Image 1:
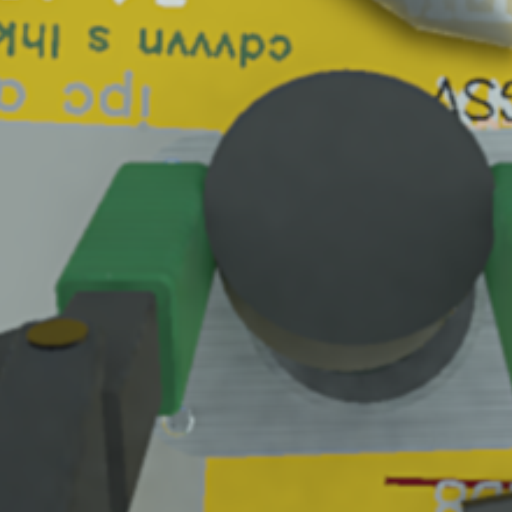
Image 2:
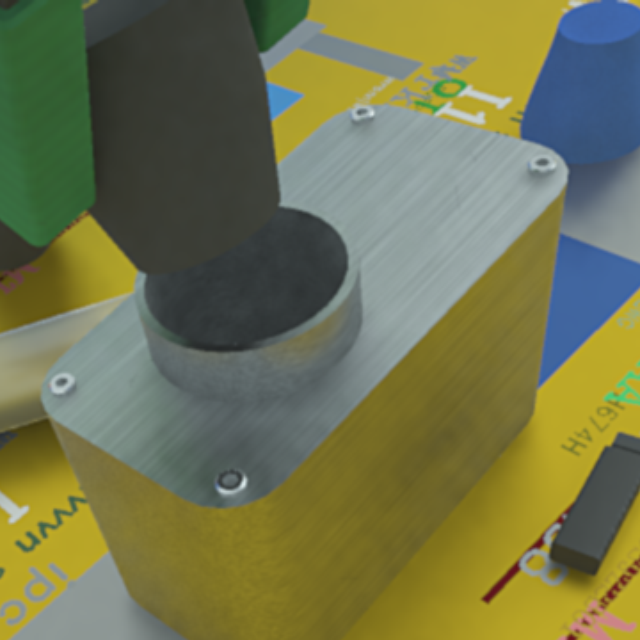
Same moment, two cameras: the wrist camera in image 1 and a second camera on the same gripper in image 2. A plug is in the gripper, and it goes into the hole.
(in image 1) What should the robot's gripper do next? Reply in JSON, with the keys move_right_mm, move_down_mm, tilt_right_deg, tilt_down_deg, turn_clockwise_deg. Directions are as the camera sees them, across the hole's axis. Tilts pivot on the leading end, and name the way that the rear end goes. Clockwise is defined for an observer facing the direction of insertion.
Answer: {"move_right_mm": 4.2, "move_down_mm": 1.5, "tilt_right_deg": -1, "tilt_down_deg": 20, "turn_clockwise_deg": 0}
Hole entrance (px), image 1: [364, 291]
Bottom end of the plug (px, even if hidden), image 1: [335, 284]
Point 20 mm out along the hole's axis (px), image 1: [373, 301]
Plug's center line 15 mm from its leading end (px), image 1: [343, 246]
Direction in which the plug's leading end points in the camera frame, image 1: [-0.07, 0.35, 0.94]
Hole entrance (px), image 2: [243, 271]
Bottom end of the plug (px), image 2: [205, 229]
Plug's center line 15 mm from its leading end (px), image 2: [160, 126]
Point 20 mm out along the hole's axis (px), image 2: [222, 150]
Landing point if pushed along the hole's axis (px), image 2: [217, 284]
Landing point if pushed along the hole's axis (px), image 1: [333, 280]

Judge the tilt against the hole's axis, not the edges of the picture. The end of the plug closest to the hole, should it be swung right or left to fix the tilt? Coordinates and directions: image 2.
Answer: It should be swung left.
